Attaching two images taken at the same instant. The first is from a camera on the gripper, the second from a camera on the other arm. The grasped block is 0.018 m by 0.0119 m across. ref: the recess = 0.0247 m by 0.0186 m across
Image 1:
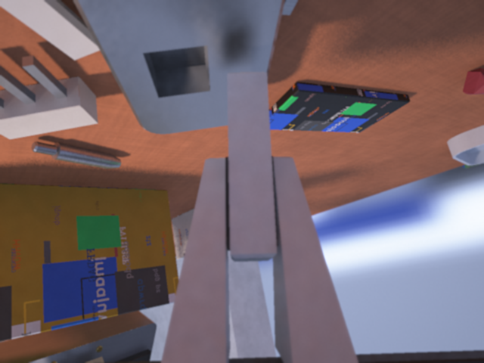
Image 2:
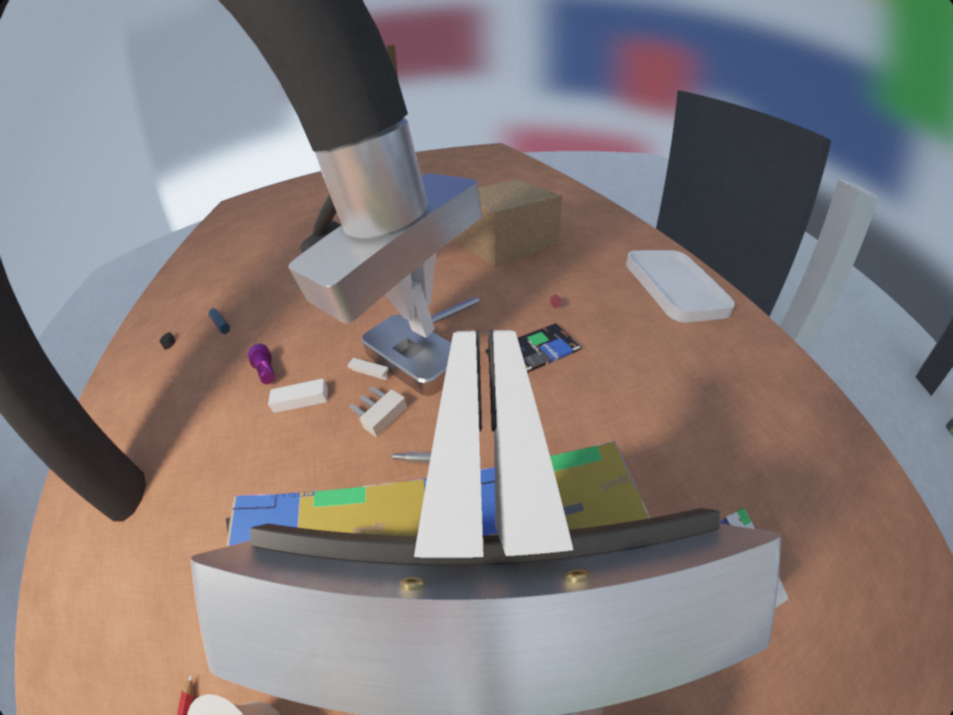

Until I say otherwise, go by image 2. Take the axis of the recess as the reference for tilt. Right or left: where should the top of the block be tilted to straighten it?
right
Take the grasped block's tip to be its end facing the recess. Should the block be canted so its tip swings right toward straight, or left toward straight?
Left
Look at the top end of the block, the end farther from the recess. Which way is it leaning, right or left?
Left
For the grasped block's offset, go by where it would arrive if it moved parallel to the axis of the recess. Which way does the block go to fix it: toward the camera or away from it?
Toward the camera, 11.5 mm.
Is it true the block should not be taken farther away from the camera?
Yes
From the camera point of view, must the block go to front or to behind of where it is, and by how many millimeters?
To front, 11.5 mm
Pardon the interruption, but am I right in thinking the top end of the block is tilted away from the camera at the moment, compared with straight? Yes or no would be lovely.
No
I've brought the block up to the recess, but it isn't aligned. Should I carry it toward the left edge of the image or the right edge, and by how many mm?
The left edge, 16.7 mm
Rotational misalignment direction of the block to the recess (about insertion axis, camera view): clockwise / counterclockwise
counterclockwise
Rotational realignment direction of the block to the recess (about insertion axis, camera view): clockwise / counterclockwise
clockwise
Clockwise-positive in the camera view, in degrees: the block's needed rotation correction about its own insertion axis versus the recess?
3°
